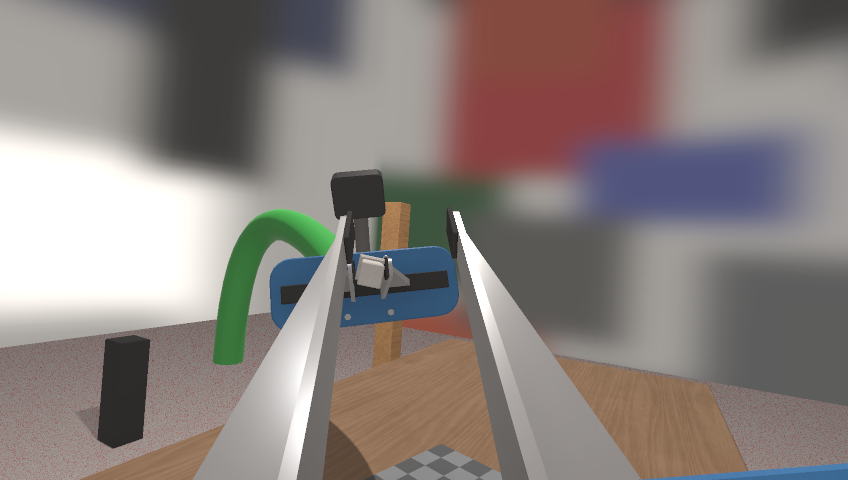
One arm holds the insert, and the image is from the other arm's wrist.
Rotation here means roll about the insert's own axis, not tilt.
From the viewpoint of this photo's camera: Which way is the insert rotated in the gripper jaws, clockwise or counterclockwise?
Clockwise

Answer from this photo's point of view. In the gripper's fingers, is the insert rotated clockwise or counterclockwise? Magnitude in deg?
Clockwise, 17°

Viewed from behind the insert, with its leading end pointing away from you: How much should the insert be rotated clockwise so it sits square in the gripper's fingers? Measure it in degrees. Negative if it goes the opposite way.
17
